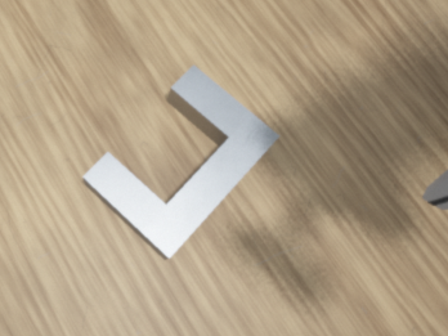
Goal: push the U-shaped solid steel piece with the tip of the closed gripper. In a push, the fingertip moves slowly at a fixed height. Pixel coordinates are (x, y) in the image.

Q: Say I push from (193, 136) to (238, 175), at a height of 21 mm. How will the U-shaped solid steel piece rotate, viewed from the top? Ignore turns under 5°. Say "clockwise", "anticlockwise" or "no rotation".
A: clockwise
